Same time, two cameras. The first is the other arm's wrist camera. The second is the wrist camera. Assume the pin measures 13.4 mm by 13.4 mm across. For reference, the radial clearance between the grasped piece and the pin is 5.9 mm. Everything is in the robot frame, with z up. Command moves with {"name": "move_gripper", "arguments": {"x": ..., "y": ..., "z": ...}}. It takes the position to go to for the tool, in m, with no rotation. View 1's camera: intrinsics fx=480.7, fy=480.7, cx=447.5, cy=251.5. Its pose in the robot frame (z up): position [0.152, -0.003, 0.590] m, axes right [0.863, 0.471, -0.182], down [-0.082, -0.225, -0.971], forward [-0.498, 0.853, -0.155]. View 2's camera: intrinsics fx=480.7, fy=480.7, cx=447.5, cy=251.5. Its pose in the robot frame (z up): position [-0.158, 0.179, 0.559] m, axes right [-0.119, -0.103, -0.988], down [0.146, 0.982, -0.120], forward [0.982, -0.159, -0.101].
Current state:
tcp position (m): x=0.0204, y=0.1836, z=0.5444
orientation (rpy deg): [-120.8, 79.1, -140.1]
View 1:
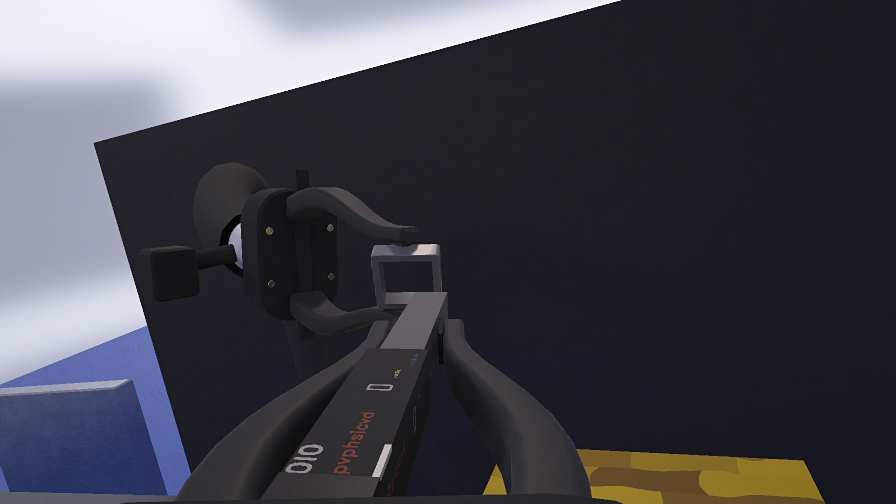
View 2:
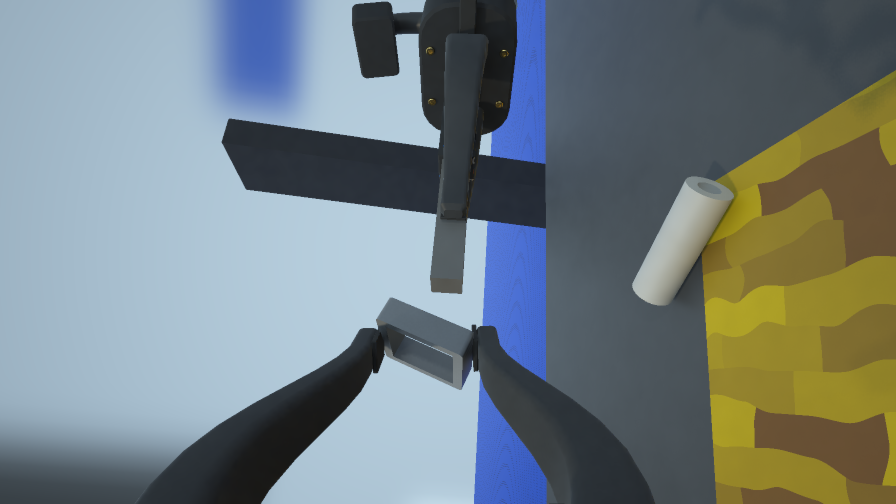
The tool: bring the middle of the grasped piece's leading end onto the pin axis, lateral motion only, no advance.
{"name": "move_gripper", "arguments": {"x": 0.0346, "y": 0.1894, "z": 0.5391}}
